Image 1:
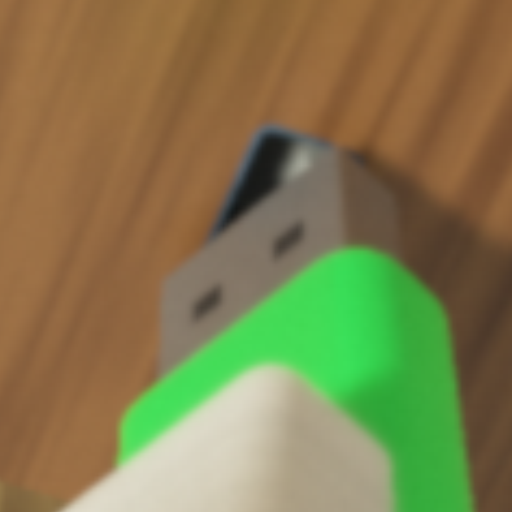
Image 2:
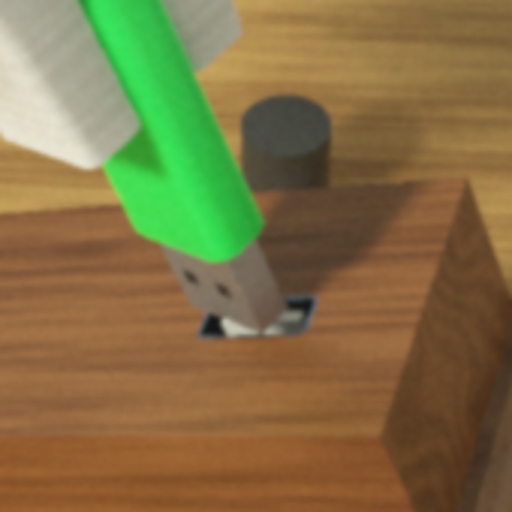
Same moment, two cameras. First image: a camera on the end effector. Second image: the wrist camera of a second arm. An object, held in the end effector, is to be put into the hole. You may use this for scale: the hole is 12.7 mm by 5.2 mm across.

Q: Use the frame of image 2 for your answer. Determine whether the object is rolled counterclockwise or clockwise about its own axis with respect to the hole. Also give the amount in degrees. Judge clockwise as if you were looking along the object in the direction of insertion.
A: 26° clockwise
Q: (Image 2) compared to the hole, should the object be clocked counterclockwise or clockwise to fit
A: counterclockwise
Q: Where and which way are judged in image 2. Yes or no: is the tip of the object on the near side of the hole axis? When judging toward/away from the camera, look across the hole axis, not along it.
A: No
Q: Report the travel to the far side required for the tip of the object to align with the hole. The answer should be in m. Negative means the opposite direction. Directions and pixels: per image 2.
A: -0.0008
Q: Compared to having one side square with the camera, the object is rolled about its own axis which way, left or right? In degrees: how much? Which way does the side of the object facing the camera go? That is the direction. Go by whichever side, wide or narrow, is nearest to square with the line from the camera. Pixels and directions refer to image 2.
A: 28° right
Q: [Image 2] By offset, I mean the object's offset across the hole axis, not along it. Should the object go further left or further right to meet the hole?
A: right
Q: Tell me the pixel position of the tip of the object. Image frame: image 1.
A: (277, 239)
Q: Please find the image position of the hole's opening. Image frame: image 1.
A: (266, 244)
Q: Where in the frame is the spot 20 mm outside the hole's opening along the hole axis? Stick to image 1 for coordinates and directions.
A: (272, 480)
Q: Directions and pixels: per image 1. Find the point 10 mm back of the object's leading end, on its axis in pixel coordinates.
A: (281, 350)
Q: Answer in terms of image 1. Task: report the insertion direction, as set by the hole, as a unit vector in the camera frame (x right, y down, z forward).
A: [-0.02, -0.56, 0.83]
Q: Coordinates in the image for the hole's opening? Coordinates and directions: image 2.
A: (257, 317)
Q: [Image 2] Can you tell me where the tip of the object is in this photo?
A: (239, 307)
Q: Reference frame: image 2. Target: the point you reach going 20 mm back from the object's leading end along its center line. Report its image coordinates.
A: (171, 171)
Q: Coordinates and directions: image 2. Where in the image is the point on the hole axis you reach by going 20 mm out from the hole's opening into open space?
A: (191, 182)
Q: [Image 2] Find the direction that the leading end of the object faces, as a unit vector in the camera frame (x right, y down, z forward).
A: [0.40, 0.68, 0.61]
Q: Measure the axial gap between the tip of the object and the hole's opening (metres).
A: 0.0018
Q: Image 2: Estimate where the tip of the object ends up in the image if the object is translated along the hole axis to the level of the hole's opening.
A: (244, 318)
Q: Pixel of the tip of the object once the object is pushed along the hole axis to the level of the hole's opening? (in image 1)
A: (276, 221)
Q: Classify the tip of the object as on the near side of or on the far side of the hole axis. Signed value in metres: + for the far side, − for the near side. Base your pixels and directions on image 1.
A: -0.0014
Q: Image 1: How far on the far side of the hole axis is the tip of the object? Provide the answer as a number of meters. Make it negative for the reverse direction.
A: -0.0014
